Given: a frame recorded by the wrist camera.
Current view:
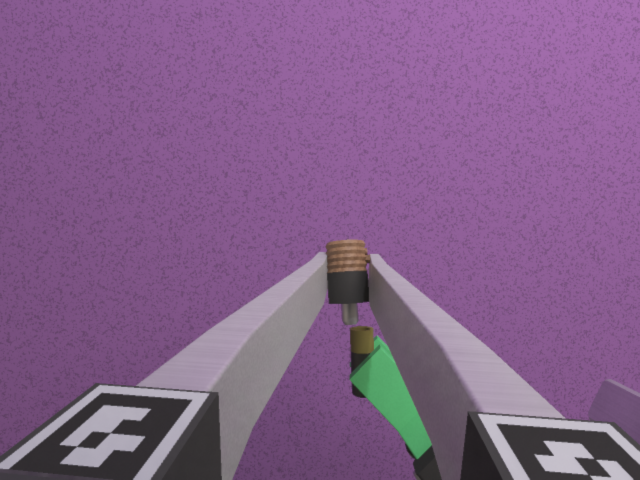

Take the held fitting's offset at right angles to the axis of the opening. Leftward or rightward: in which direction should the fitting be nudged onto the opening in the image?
Rightward

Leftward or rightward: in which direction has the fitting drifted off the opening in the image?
Leftward

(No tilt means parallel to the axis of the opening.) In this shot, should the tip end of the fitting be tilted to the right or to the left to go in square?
It should be tilted to the left.

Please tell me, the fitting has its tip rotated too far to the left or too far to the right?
Too far to the right.

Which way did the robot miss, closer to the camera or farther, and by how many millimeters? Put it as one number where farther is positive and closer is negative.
-14 mm
